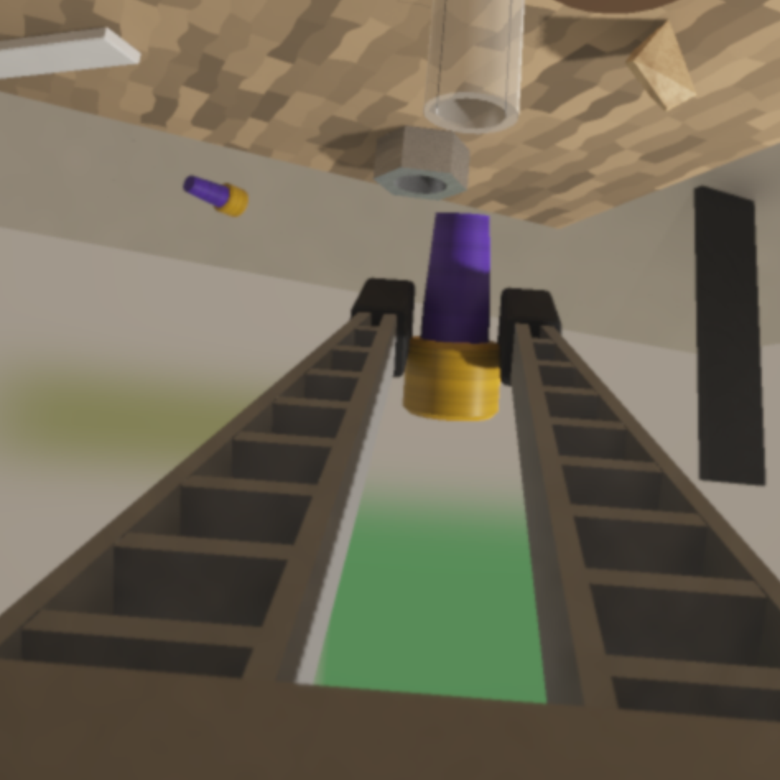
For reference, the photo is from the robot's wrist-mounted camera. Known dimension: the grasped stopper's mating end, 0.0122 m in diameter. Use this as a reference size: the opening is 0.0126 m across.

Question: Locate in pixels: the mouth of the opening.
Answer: (470, 114)
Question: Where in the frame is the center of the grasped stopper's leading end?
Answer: (462, 214)
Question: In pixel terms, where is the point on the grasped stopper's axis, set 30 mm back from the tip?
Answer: (451, 383)
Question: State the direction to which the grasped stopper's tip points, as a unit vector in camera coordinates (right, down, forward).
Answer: [0.06, -1.00, 0.04]
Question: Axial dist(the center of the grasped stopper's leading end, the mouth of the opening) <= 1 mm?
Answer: no
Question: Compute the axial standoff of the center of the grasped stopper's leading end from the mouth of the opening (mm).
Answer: 17.4 mm
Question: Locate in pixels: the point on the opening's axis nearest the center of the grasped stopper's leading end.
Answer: (464, 205)
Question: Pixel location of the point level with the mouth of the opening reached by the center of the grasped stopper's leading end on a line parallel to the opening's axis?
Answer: (468, 125)
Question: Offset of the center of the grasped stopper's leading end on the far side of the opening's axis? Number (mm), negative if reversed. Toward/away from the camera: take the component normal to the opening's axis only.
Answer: 4.9
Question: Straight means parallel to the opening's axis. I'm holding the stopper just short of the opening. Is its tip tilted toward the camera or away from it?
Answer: Toward the camera.
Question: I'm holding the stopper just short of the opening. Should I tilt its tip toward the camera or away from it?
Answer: Away from the camera.
